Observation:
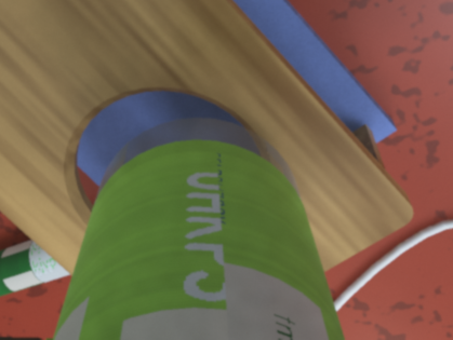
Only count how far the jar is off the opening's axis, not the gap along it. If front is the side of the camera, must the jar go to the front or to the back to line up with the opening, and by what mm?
To the back, 1.3 mm.

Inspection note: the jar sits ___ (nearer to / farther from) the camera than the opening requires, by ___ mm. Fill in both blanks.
Nearer to, 1.3 mm

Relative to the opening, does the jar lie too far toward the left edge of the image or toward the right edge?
It lies too far toward the right edge.

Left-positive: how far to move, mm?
8.0 mm

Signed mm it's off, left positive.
-8.0 mm

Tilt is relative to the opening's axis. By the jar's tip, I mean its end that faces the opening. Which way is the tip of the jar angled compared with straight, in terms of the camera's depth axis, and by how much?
Away from the camera, 6°

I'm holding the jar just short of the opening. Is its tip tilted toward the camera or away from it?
Away from the camera.

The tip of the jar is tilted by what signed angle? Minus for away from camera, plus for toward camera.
-6°

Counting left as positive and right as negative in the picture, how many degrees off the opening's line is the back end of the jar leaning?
-4°
